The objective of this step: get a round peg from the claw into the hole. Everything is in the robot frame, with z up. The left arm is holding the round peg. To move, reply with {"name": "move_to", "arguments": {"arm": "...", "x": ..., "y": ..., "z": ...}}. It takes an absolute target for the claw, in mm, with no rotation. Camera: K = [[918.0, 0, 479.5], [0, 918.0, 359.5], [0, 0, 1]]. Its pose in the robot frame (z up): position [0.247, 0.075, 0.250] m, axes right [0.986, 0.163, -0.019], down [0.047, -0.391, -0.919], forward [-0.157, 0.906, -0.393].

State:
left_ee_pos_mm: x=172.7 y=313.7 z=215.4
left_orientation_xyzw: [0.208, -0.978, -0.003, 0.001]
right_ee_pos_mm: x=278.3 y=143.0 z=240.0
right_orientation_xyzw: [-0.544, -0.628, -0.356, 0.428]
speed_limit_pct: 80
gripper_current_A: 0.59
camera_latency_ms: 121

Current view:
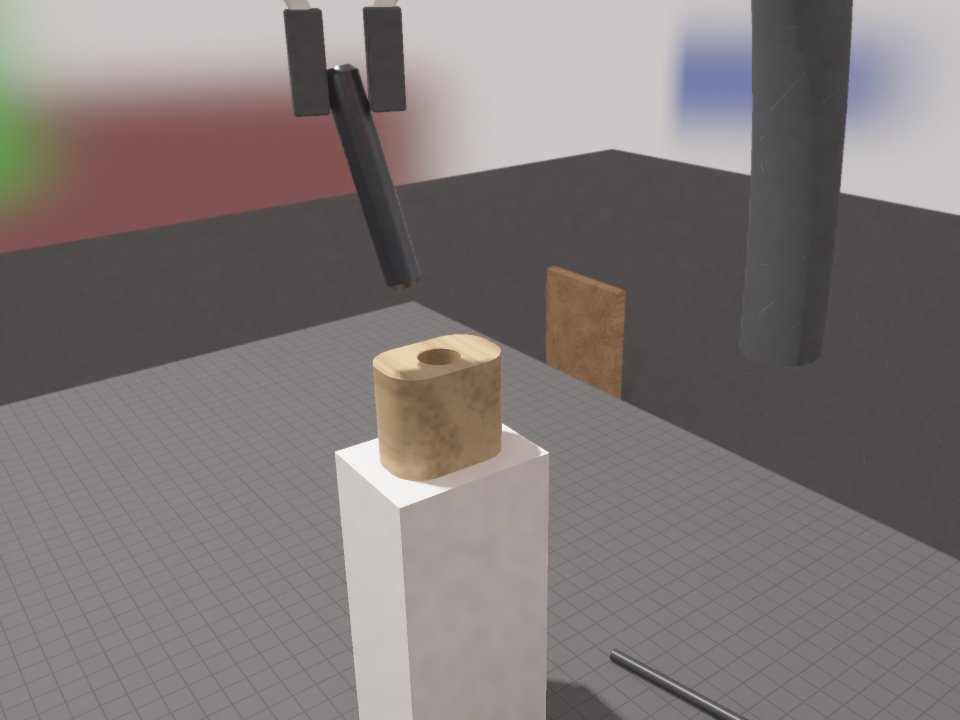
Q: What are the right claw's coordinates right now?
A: x=278.3 y=143.0 z=240.0

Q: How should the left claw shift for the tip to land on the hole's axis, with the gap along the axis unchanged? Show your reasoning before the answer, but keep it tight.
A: Now at x=172.7 y=313.7 z=215.4
Move by x=8.0 y=4.0 z=0.0
x: 172.7 + 8.0 = 180.7
y: 313.7 + 4.0 = 317.7
z: 215.4 + 0.0 = 215.4
=> {"name": "move_to", "arguments": {"arm": "left", "x": 180.7, "y": 317.7, "z": 215.4}}

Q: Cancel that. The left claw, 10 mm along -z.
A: {"name": "move_to", "arguments": {"arm": "left", "x": 172.7, "y": 313.7, "z": 205.4}}
